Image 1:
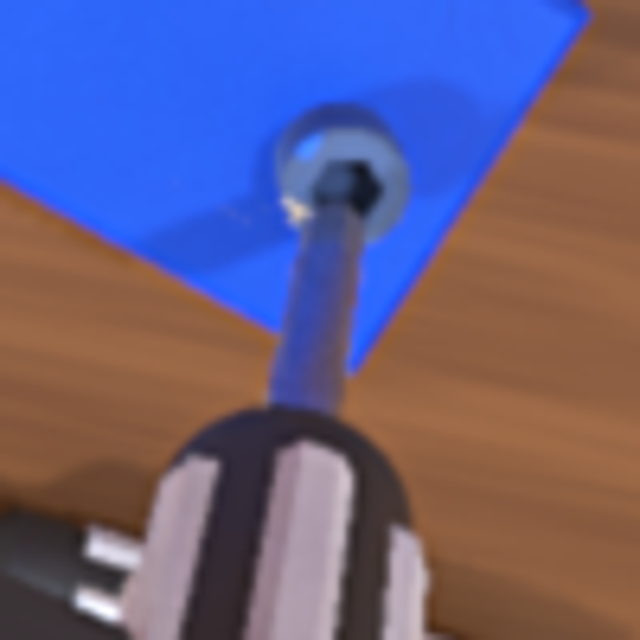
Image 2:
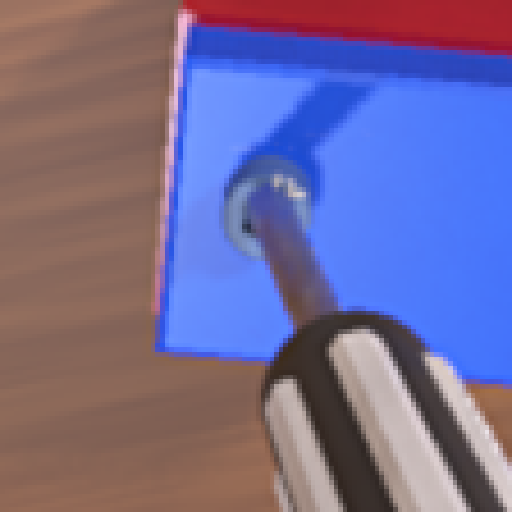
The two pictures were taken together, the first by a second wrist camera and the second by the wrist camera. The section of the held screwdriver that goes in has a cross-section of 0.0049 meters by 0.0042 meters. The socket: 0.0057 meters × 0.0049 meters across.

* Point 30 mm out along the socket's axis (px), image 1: (395, 342)
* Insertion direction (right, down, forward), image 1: [0.01, -0.24, 0.97]

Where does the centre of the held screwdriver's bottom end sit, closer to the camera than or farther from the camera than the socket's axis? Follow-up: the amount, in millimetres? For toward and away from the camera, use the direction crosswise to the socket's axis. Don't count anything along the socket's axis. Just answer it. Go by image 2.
2.5 mm closer
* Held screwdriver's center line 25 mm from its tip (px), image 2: (301, 282)

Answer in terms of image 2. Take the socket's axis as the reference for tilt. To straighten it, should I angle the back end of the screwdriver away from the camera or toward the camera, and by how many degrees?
Away from the camera, 3 degrees
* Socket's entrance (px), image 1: (347, 190)

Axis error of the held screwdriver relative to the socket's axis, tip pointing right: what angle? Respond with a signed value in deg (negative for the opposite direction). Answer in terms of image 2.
-8
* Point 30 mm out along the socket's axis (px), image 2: (260, 332)
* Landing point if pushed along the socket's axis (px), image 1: (331, 218)
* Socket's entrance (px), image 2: (267, 219)
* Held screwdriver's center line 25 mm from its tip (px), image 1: (313, 349)
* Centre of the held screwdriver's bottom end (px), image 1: (334, 229)
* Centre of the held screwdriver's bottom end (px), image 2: (267, 204)
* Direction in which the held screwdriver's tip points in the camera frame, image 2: [-0.13, -0.20, 0.97]
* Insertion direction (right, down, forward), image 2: [0.01, -0.24, 0.97]
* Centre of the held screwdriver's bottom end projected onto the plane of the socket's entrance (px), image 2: (268, 197)
